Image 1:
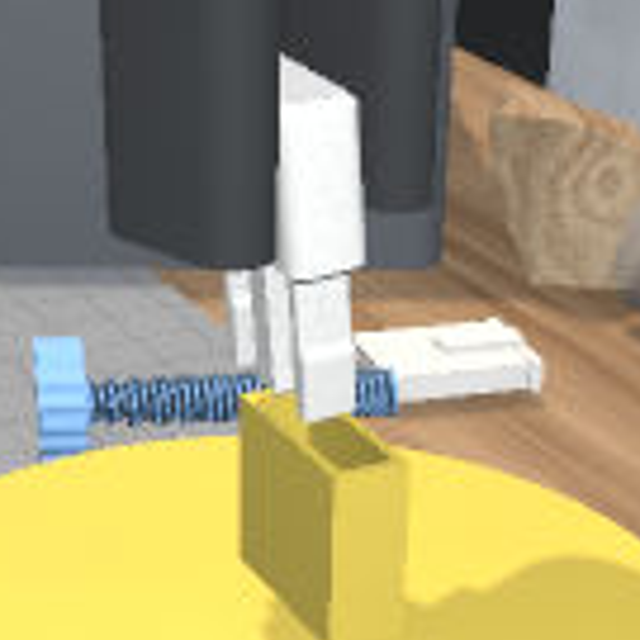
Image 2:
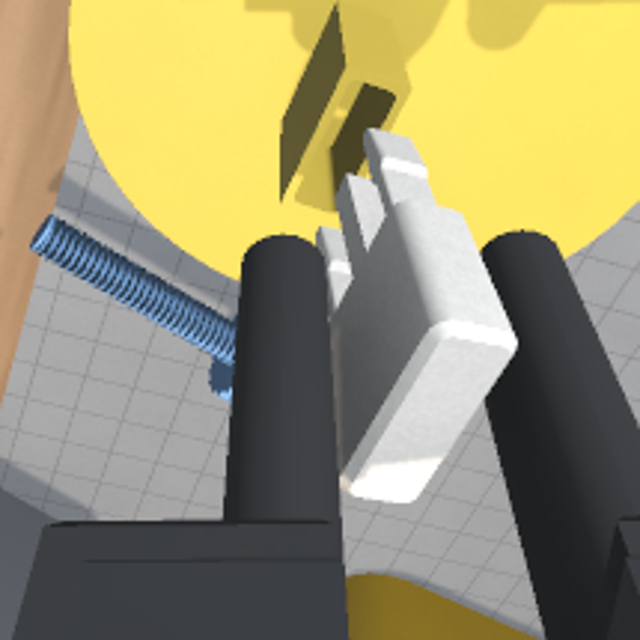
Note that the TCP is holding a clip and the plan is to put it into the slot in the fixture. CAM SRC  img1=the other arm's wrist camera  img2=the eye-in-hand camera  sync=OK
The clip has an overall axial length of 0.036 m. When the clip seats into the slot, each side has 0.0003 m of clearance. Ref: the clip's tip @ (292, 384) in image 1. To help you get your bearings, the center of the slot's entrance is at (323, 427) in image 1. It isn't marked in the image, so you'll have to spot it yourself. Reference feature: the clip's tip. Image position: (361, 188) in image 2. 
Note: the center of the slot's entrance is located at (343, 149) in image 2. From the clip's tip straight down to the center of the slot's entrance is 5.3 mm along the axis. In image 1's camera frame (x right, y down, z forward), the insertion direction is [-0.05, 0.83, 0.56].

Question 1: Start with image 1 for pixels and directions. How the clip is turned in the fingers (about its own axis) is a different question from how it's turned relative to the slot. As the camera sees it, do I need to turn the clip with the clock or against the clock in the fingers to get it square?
against

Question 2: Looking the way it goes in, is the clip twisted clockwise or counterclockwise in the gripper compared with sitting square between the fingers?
It's twisted clockwise in the gripper.

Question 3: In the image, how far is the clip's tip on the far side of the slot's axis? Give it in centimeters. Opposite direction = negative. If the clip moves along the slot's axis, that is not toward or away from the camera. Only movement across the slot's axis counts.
0.0

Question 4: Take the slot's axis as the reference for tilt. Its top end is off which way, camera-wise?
Toward the camera.

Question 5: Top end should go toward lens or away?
away
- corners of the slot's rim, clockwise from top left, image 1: (255, 396), (308, 387), (394, 460), (339, 471)
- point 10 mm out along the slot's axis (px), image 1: (325, 347)
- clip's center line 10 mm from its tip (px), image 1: (285, 303)
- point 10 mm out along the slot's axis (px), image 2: (348, 192)
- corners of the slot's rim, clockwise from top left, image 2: (351, 77), (398, 94), (336, 215), (291, 201)
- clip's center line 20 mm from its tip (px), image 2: (392, 299)
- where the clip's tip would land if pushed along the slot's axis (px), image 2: (358, 166)
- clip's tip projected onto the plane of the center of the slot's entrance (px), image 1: (291, 425)
